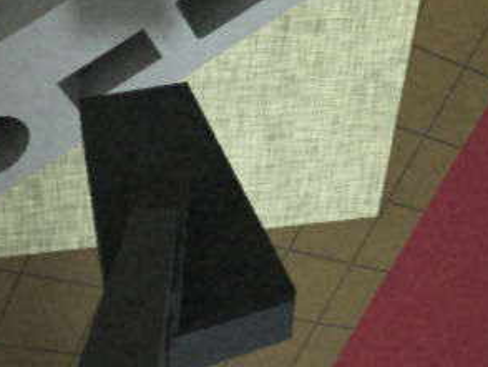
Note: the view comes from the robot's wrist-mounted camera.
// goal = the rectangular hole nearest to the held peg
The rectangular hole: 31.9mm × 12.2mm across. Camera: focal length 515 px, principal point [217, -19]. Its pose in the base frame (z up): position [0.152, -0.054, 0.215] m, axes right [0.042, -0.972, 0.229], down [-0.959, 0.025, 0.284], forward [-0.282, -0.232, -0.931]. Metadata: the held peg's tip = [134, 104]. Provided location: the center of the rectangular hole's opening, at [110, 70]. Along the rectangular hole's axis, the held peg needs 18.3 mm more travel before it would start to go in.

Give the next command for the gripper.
Tilt the held peg's back end 5 deg left and 4 deg closer to the camera, pivoting on its leading end. Turn it 30 deg counterclockwise, as seen from its back end. Move the held peg 5.8 mm left and 3.1 mm closer to the camera. Then slide it straight in.
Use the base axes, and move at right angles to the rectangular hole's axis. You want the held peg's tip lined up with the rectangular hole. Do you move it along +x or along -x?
+x
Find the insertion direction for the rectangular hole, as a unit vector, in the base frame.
[0.00, 0.00, -1.00]
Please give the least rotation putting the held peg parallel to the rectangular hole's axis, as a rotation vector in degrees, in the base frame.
[-5, 3, 0]
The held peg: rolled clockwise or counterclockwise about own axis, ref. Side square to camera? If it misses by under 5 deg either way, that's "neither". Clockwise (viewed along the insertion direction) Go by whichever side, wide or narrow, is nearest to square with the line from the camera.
clockwise
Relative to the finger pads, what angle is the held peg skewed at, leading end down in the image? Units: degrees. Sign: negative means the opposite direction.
-4
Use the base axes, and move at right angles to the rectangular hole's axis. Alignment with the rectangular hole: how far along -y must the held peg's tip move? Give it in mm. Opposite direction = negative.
-6.1
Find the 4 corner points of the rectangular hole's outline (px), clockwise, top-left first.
[56, 83], [143, 28], [163, 57], [78, 111]
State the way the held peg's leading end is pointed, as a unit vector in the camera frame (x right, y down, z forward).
[-0.32, -0.34, 0.89]
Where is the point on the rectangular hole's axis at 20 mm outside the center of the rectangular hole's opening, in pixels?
[113, 101]
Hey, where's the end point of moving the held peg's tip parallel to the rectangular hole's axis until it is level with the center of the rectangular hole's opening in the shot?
[130, 76]
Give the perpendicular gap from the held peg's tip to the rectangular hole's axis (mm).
6.6 mm
